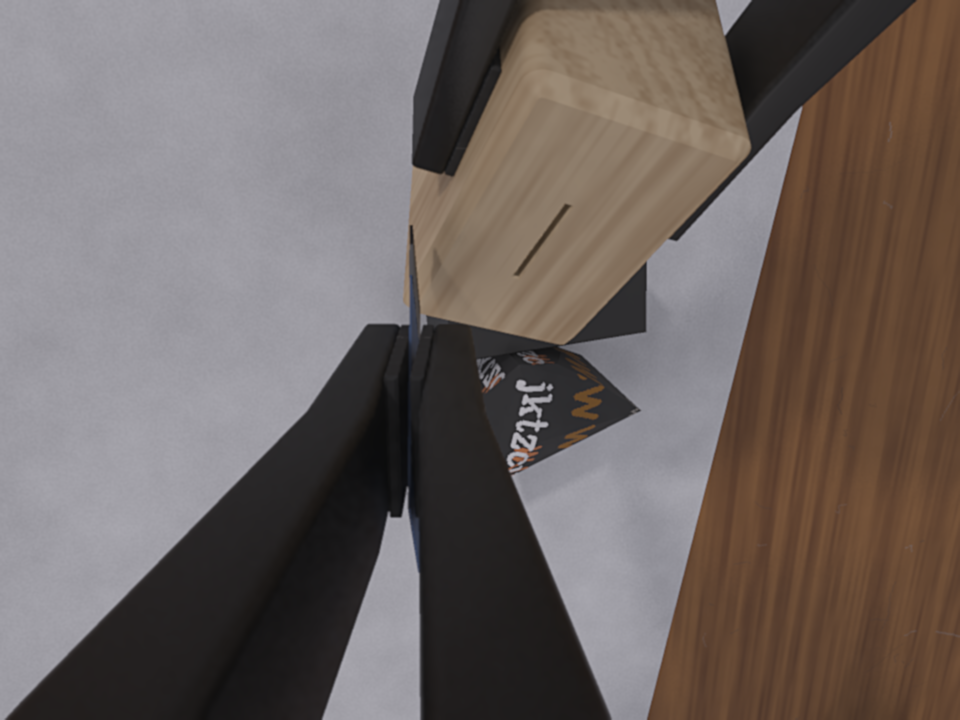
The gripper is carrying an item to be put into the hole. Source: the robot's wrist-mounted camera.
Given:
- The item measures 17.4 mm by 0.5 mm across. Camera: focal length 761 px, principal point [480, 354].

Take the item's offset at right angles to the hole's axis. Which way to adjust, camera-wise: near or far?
Near.
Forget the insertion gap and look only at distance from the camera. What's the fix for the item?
Move it toward the camera.
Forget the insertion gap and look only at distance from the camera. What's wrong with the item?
Too far from the camera.
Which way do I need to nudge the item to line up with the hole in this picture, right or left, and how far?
Right, 18.8 mm
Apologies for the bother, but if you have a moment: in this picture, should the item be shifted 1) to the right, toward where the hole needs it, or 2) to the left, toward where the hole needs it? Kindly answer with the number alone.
1
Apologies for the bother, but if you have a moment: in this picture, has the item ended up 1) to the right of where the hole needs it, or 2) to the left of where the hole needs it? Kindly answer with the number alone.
2
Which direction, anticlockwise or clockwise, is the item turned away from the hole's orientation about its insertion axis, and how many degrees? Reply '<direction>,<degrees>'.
anticlockwise,21.4
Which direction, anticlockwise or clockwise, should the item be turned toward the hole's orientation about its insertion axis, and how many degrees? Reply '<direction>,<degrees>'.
clockwise,21.4
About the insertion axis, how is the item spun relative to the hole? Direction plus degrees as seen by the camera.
CCW 21.4°
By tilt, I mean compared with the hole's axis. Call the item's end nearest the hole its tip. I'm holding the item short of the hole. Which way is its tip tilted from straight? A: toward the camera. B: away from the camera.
B
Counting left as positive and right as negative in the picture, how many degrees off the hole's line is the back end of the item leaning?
-3.3°
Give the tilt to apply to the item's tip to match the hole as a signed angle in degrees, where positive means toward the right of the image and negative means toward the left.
+3.3°
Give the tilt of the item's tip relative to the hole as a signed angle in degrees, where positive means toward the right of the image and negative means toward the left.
-3.3°
